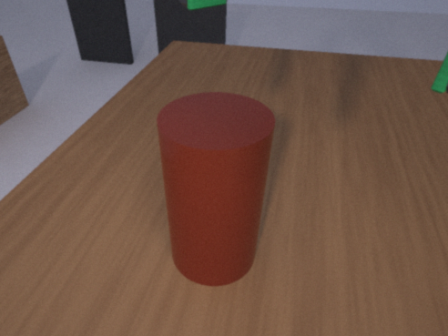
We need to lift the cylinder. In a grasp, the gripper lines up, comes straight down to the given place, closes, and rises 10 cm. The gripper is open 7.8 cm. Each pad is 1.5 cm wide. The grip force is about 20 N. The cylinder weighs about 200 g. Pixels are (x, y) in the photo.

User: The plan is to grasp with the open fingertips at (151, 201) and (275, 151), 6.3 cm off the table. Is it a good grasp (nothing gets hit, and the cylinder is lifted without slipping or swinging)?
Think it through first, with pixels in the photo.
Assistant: Way in: clear.
The fingers overlap it by 3.3 cm from their tips.
Width at the pads: 5.3 cm
Once gripped, the pads press on it head-on.
Weight: about 200 g
Center of mass: (214, 195), 0.1 cm horizontally from the middle of where it's gripped
The pads can hold that.
Answer: Yes.
